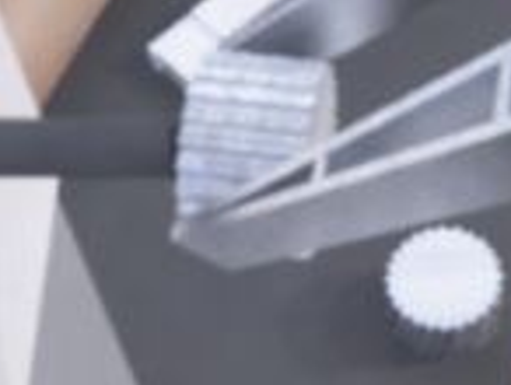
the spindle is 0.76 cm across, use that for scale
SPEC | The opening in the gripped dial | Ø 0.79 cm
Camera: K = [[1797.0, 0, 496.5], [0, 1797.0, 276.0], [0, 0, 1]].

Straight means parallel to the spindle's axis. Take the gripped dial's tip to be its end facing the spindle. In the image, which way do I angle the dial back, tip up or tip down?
Tip down

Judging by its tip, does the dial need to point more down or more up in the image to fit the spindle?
down

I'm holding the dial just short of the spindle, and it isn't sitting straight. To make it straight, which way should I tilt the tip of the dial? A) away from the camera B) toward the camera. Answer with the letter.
B

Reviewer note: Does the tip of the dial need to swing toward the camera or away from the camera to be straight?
The tip needs to swing 2° toward the camera.
